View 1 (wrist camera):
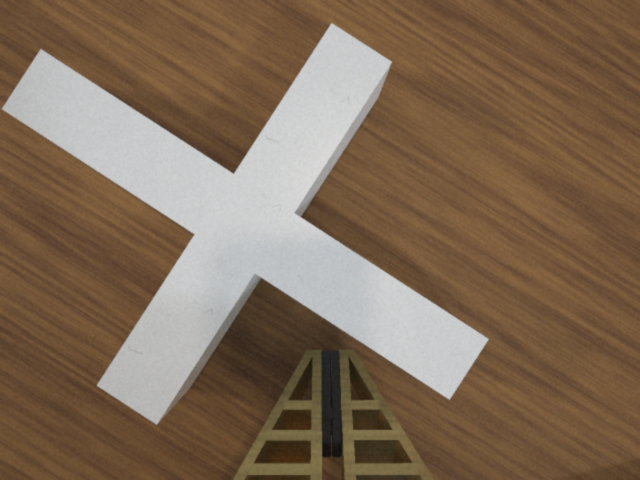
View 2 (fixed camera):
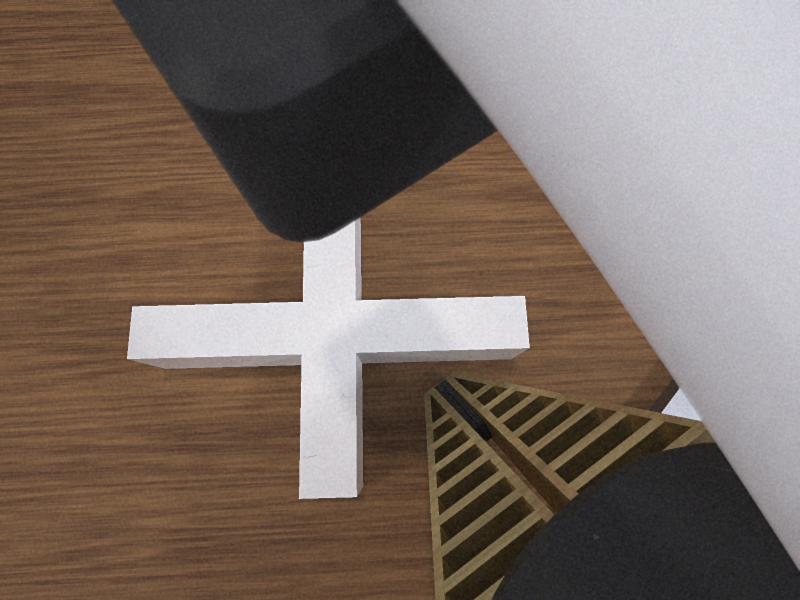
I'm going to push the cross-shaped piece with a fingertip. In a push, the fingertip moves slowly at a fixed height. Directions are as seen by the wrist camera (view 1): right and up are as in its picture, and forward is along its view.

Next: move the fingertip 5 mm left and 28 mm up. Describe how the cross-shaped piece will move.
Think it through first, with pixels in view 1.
The push goes from [330, 358] to [313, 262].
In view 1, it goes mostly up.
The center of mass is at [252, 225]. Projected to the push's height, it's at [256, 226].
The push's line passes right of the center of mass.
Pushing up, right of the center of mass, turns it counterclockwise.
Answer: It slides, and turns counterclockwise by about 15° (seen from above).

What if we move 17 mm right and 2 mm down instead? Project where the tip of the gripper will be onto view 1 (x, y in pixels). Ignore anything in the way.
[387, 366]

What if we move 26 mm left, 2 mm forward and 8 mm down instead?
[242, 383]
